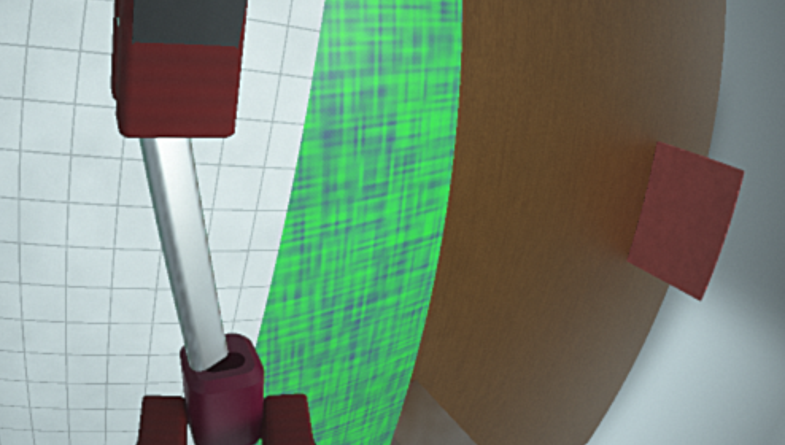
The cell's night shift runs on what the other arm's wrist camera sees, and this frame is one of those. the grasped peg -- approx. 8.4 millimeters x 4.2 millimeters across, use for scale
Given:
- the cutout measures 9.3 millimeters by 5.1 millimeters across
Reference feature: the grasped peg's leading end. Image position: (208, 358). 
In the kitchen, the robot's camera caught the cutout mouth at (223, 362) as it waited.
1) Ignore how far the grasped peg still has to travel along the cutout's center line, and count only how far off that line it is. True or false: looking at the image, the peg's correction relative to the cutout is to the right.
True
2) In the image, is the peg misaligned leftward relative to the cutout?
Yes
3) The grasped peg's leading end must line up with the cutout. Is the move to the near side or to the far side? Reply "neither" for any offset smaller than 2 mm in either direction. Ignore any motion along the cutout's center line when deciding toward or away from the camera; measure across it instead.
far side
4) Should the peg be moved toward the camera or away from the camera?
away from the camera
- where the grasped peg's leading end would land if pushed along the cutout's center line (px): (210, 377)
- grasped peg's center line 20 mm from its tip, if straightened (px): (203, 277)
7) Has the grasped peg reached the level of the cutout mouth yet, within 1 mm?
no
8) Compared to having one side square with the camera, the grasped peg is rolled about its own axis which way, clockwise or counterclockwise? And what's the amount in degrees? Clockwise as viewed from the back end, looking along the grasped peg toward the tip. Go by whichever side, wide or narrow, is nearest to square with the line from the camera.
30.0 degrees counterclockwise
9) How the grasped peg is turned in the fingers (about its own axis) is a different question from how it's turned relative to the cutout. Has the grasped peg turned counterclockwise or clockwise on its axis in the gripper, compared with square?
counterclockwise
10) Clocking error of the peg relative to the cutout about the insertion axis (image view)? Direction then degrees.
CCW 25.8 deg
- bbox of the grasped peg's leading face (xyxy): [189, 345, 227, 371]
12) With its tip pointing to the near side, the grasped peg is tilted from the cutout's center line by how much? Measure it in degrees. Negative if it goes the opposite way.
1.1
